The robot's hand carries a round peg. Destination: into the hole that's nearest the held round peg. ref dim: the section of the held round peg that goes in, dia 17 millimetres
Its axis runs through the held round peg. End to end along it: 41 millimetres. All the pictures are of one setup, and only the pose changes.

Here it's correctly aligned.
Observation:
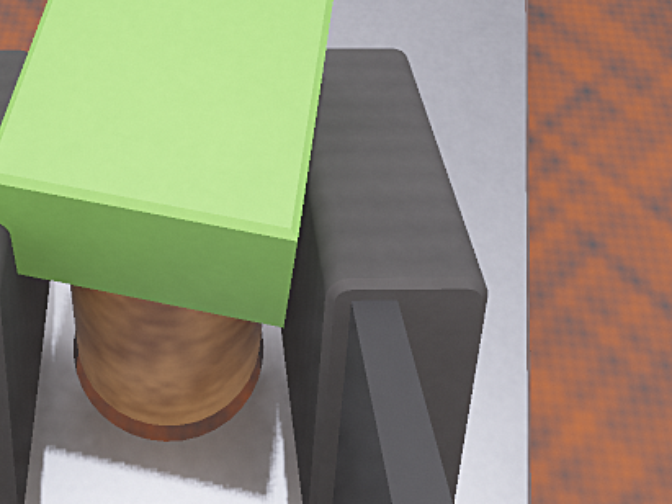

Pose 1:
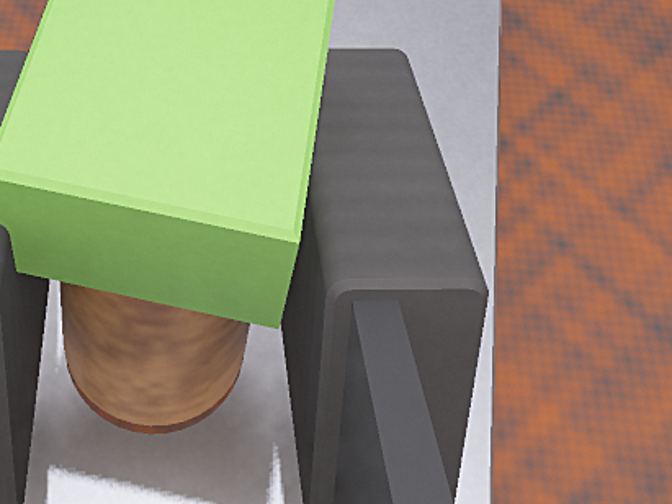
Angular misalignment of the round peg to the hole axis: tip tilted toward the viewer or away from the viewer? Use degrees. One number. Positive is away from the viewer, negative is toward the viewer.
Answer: -1.0
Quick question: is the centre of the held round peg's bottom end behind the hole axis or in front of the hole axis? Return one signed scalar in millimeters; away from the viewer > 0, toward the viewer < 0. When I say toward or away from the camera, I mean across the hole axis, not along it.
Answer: -2.9
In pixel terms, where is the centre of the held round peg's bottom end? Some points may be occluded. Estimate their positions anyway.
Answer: [153, 341]
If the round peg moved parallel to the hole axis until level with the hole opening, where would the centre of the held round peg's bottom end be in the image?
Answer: [154, 370]
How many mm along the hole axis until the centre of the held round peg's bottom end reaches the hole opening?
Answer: 6.8 mm

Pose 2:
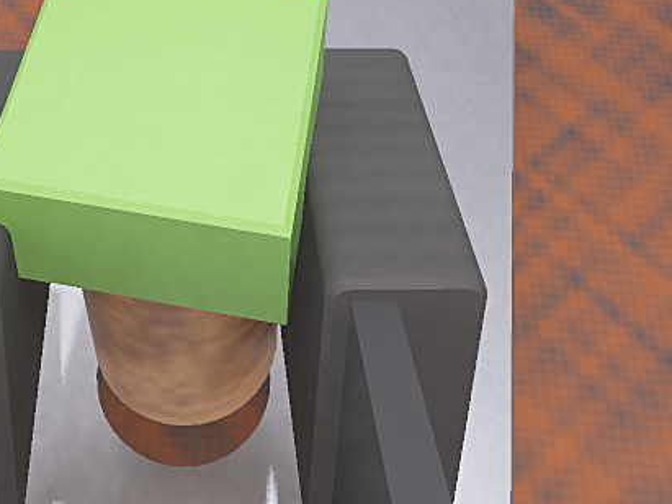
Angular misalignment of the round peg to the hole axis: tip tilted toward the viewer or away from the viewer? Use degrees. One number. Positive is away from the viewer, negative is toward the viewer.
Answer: +0.1
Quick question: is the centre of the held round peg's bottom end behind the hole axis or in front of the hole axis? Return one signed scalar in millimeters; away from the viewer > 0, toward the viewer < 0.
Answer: -2.1
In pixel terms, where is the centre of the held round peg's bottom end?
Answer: [186, 341]
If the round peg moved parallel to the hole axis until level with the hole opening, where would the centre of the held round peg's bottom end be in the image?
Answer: [184, 396]
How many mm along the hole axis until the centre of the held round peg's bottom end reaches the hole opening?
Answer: 12.8 mm

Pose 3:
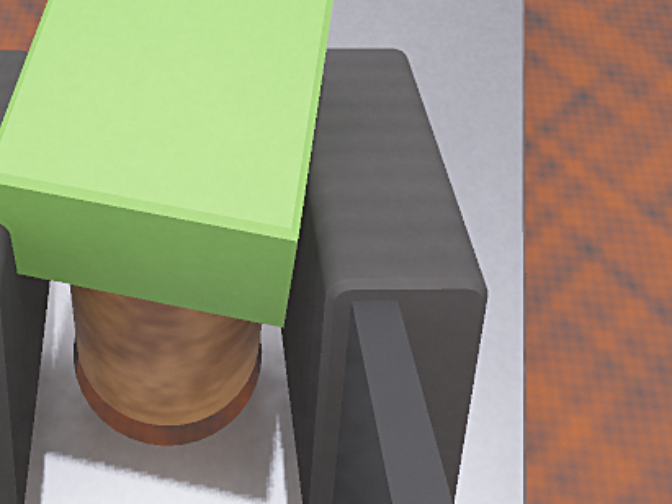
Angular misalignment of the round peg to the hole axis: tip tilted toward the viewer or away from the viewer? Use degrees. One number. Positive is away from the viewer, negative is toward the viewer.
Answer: 0.0
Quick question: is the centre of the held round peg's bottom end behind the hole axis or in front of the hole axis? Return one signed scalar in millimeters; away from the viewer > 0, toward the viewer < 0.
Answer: 0.0
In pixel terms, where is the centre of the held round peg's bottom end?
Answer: [167, 341]
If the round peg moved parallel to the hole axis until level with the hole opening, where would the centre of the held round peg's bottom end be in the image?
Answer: [167, 348]
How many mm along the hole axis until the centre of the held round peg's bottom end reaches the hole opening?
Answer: 1.6 mm

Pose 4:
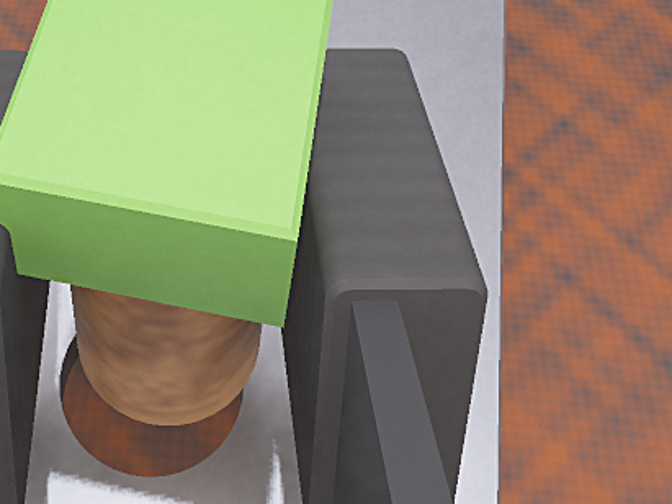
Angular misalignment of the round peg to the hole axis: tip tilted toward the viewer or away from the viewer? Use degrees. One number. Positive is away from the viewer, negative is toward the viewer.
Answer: 0.0
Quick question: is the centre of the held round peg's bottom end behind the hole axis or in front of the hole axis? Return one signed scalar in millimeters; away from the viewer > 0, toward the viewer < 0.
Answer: +1.0
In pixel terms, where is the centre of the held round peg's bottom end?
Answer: [168, 341]
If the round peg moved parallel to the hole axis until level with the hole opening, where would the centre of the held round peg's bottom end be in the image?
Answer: [168, 369]
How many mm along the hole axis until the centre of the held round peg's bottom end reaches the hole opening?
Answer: 6.4 mm

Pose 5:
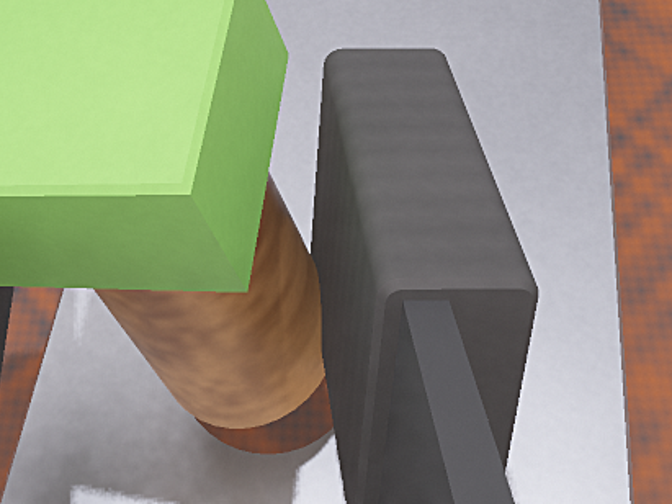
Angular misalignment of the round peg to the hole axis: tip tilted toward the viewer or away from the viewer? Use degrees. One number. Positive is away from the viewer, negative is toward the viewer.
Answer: -3.8
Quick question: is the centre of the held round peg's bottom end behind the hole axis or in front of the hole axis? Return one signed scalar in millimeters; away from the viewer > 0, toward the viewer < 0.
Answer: -2.2
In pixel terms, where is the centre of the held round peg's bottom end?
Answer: [252, 345]
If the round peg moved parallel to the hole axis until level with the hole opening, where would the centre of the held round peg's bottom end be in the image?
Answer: [260, 384]
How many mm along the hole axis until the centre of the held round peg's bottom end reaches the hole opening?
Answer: 8.3 mm

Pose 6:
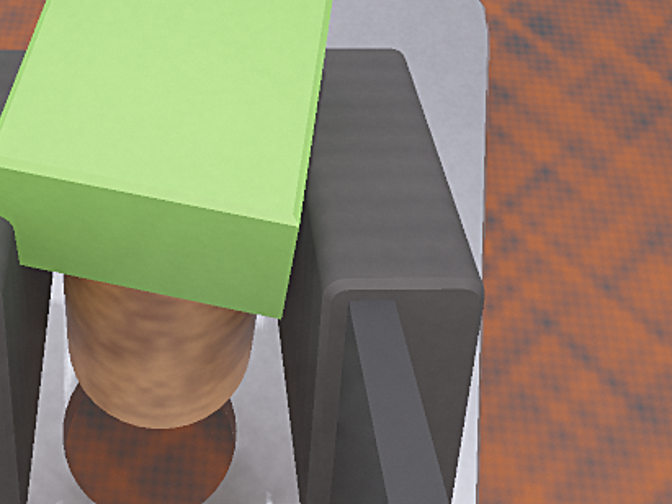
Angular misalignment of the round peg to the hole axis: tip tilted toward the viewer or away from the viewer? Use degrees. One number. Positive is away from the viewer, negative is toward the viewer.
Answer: -1.8
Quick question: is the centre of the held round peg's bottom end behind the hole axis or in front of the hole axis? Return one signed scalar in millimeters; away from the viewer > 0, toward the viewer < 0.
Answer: +1.2
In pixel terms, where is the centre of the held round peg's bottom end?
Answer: [159, 345]
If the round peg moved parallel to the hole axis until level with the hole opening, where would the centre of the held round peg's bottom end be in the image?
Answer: [160, 415]
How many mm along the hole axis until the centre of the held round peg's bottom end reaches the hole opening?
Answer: 16.7 mm
